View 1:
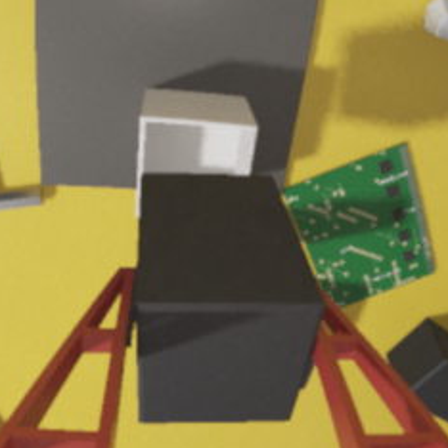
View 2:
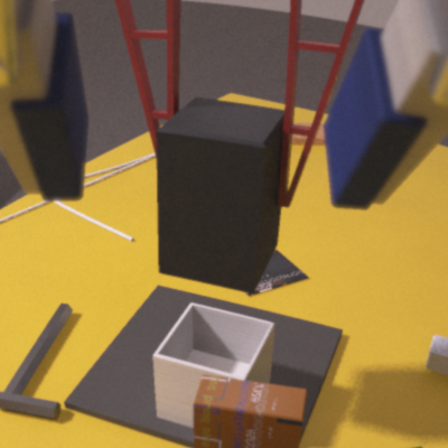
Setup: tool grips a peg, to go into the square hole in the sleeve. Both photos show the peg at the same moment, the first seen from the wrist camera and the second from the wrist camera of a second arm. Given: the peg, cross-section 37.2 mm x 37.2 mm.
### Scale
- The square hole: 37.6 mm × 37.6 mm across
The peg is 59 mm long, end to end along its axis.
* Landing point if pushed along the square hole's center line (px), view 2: (219, 338)
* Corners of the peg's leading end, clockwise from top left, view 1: (144, 174), (267, 177), (253, 274), (145, 273)
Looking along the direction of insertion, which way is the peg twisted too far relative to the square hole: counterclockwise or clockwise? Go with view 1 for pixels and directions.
counterclockwise
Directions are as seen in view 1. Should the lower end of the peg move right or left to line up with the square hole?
Left
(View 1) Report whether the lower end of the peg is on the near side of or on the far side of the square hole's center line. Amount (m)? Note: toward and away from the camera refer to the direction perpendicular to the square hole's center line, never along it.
Near side, 0.0003 m
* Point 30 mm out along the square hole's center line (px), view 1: (197, 213)
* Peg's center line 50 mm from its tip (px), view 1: (220, 343)
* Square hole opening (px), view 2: (216, 338)
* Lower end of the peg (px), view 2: (220, 260)
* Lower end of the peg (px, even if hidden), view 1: (203, 227)
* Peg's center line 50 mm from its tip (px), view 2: (225, 142)
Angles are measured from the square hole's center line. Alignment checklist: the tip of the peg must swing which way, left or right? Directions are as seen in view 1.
right
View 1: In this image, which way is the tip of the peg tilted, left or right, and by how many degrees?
Left, 1.8 degrees
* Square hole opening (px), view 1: (194, 172)
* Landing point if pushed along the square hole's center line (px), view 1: (197, 171)
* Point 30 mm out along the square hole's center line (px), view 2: (216, 280)
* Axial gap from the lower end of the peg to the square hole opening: 0.0394 m
